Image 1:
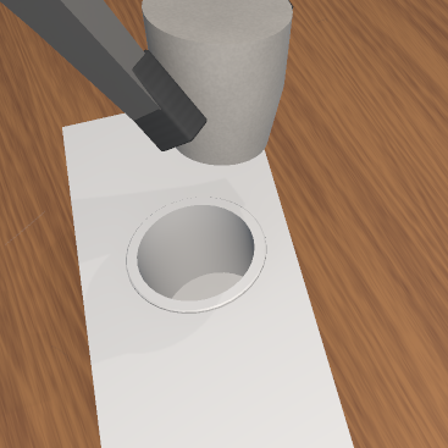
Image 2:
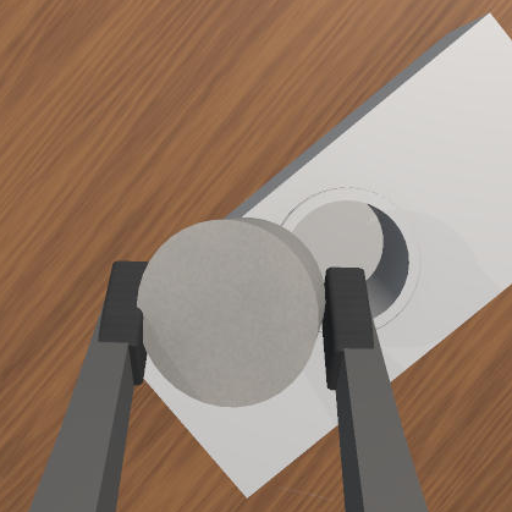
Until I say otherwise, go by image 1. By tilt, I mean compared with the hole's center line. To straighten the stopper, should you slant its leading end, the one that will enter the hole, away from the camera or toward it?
away
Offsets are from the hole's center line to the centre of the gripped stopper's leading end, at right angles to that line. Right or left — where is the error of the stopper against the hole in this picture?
Right
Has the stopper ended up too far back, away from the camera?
Yes
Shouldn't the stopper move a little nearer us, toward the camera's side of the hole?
Yes
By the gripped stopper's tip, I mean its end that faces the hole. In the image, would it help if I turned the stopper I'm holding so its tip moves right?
Yes
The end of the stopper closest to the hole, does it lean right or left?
It leans left.
